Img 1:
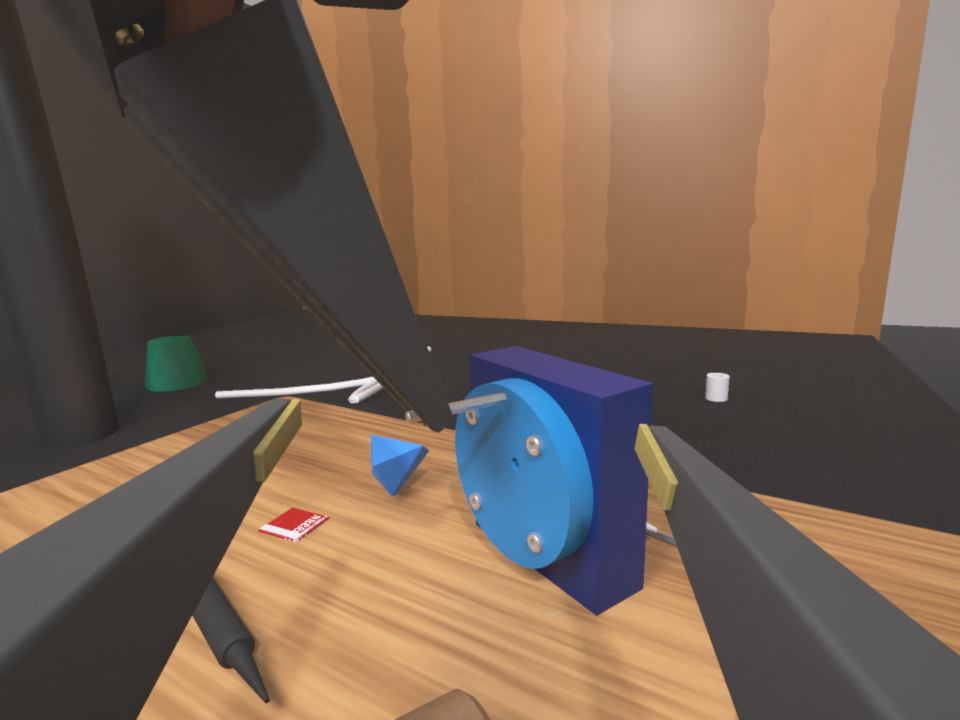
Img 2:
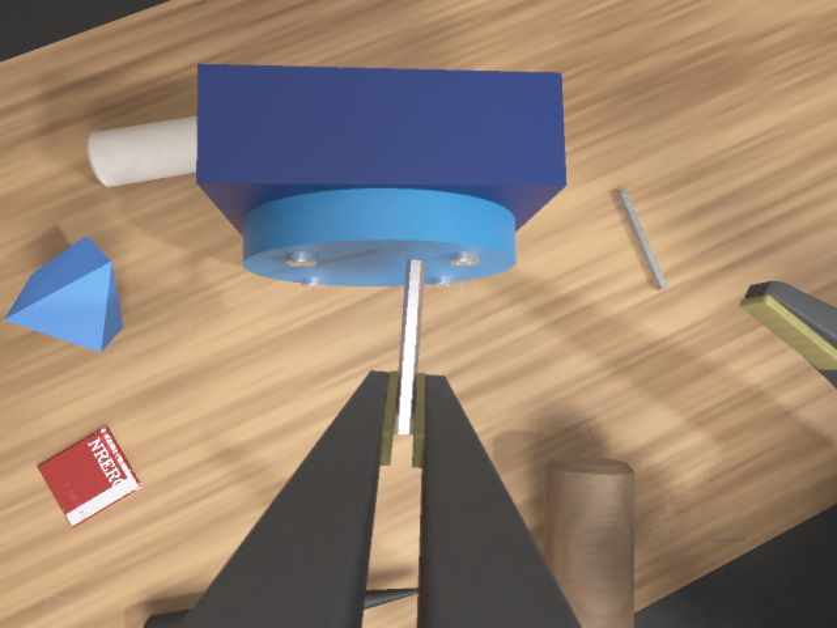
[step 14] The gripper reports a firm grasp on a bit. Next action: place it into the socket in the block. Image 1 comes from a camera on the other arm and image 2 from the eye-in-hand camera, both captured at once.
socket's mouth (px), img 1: (515, 464)
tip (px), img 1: (504, 397)
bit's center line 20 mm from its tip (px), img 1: (447, 409)
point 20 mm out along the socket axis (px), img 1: (464, 481)
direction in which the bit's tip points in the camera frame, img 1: [0.87, -0.14, 0.47]
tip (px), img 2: (416, 260)
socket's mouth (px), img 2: (408, 263)
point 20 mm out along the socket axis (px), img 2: (409, 350)
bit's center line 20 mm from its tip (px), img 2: (408, 365)
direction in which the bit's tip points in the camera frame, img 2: [0.07, -0.99, 0.11]
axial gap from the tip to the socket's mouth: 3.6 mm
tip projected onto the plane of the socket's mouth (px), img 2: (415, 241)
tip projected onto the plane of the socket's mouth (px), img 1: (513, 395)

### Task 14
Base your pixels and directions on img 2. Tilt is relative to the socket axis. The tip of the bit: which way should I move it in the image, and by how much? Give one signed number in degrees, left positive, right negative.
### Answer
5°

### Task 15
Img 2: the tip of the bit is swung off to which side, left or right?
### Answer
right

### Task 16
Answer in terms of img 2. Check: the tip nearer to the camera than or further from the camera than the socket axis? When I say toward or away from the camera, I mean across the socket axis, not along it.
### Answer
nearer

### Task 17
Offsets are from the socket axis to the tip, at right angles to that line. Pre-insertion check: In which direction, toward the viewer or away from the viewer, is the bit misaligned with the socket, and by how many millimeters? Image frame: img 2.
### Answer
Toward the viewer, 23.6 mm

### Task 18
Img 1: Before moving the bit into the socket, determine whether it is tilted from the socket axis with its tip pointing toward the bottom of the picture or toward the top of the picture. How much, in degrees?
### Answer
down, 3°

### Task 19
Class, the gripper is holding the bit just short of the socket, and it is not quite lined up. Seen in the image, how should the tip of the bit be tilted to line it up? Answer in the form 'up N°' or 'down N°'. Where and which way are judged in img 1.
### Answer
up 3°
